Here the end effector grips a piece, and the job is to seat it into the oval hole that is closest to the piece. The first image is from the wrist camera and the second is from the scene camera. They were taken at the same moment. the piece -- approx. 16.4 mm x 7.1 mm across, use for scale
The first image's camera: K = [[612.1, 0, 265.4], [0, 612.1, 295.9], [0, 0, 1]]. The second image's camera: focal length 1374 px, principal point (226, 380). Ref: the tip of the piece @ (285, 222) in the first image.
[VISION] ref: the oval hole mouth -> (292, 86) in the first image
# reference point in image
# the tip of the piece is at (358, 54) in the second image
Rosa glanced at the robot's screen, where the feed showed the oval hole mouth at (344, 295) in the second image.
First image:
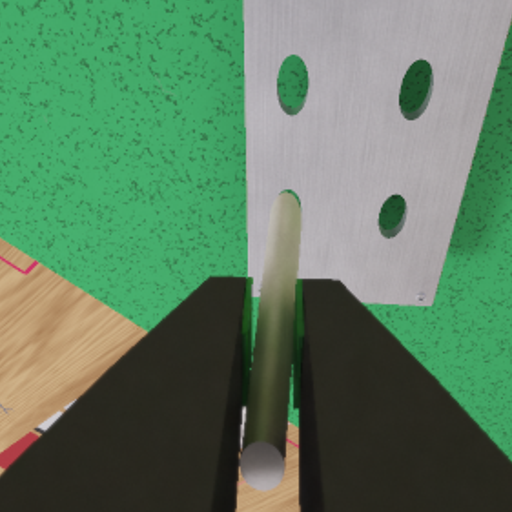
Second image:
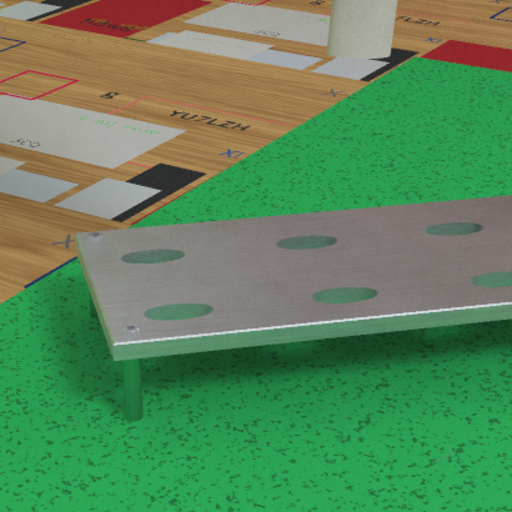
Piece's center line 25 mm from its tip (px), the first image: (277, 307)
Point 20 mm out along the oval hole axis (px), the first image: (289, 119)
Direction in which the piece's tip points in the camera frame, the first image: [0.08, -0.74, 0.67]
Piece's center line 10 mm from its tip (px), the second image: (363, 13)
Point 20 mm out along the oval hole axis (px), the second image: (347, 225)
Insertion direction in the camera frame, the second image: [0.00, 0.87, 0.49]
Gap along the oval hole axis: 65.0 mm
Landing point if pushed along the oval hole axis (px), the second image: (345, 293)
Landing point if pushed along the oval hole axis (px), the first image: (295, 88)
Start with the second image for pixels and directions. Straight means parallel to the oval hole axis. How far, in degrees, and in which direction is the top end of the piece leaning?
4° to the right
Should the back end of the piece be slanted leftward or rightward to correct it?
It should be slanted leftward.
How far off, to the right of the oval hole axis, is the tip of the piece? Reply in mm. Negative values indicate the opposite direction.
+0.4
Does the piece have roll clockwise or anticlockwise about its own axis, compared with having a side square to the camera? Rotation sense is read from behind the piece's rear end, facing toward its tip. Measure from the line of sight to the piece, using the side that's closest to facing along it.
Anticlockwise
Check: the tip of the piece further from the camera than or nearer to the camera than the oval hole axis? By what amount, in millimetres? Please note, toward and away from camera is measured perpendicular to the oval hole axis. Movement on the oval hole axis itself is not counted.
Further, 1.1 mm
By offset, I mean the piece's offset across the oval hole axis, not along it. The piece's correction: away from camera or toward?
Toward the camera.
